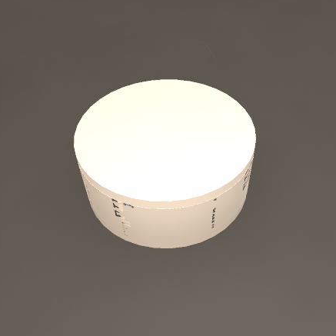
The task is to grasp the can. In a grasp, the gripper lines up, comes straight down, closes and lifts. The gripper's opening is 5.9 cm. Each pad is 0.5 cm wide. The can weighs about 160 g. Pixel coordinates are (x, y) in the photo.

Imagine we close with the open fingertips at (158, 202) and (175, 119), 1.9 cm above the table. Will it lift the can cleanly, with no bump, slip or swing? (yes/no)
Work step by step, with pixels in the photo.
Way in: a finger hits the can at (171, 94).
Answer: no
